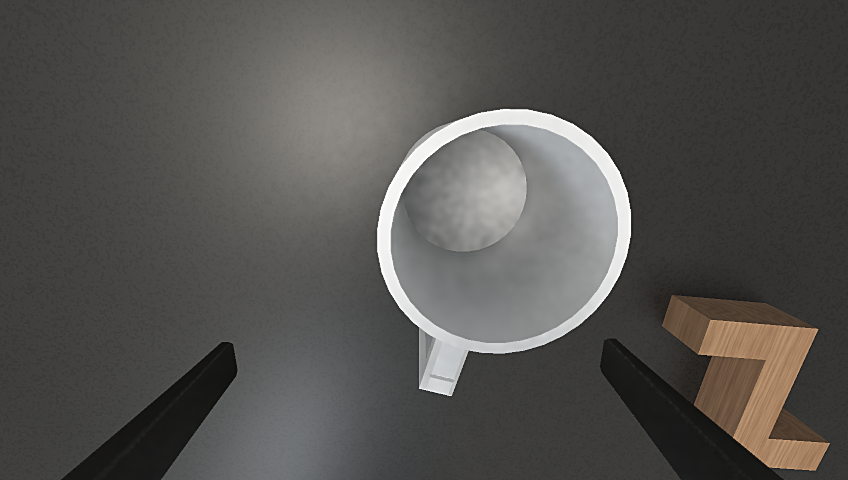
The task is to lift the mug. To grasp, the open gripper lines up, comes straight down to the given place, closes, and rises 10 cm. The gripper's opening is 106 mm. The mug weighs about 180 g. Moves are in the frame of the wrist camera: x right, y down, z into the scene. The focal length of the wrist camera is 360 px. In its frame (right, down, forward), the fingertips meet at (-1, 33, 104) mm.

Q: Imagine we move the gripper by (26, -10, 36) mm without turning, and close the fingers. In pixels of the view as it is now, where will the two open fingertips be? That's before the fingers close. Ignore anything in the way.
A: (350, 301) and (621, 299)

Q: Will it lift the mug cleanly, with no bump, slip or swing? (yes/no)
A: yes

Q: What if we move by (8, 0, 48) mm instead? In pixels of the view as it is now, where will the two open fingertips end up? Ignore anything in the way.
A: (313, 320) and (563, 317)

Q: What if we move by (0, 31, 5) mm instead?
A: (244, 455) and (593, 450)

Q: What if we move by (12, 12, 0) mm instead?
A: (278, 397) and (644, 393)

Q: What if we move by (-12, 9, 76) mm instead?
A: (291, 325) and (503, 323)

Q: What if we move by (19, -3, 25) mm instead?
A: (323, 326) and (619, 323)

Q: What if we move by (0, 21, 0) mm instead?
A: (235, 430) and (601, 425)
